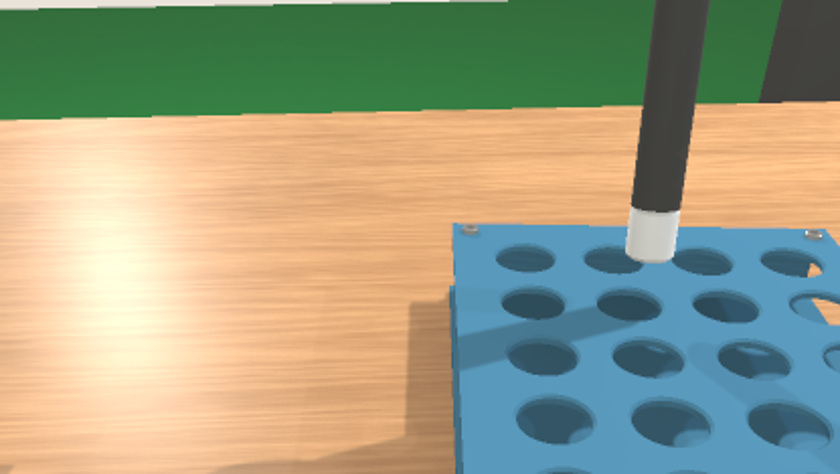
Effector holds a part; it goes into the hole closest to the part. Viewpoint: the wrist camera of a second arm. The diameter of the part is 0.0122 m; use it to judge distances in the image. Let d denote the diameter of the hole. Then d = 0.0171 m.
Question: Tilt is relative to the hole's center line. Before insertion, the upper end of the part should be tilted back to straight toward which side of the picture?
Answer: Right

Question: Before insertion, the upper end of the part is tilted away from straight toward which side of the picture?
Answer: Left

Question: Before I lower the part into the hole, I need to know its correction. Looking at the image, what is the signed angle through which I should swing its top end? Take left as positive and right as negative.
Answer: -3°

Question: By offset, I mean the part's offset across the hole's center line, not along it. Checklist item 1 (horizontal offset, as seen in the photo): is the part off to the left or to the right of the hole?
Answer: Right

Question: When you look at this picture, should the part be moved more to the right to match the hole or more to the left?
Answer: left

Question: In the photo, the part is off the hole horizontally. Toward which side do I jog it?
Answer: The left side

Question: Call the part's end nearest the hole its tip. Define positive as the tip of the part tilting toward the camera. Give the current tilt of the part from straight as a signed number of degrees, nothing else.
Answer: 9
